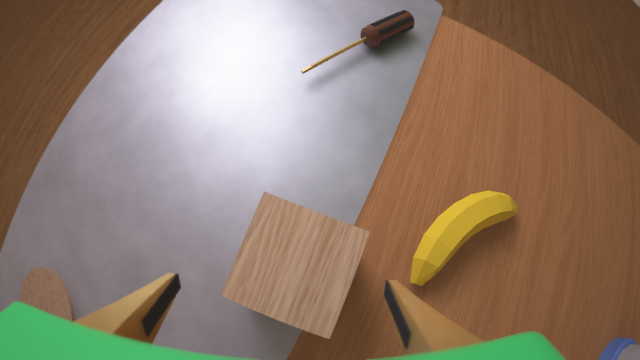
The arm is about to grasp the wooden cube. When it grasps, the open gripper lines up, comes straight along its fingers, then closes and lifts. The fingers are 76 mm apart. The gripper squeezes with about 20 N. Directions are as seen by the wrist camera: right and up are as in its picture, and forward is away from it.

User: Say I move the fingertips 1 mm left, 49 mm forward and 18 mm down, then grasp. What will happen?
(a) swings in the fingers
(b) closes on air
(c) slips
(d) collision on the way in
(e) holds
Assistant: e
